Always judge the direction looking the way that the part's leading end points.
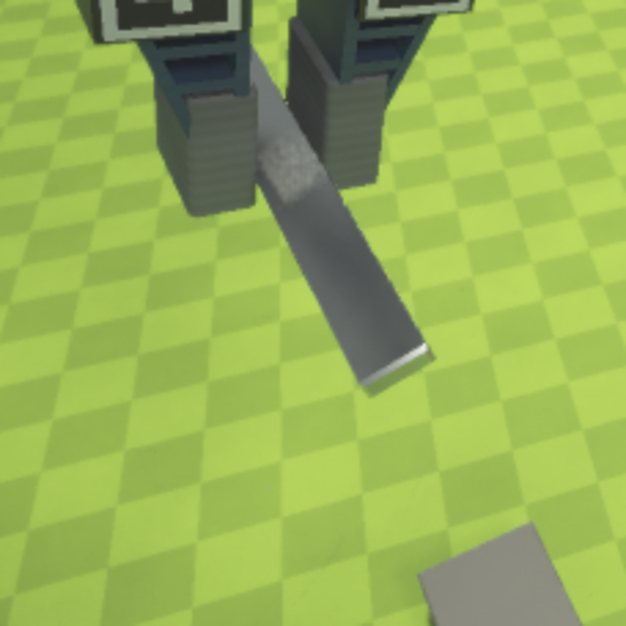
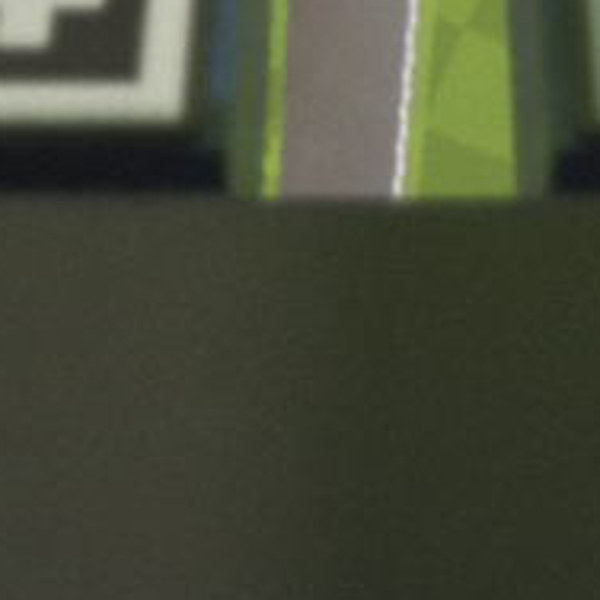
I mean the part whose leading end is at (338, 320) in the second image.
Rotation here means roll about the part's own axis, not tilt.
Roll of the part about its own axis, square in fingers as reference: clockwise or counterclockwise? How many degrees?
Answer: Clockwise, 24°

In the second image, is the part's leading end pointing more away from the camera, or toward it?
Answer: Away

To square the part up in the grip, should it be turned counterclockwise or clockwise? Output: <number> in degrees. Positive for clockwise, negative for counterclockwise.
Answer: -24
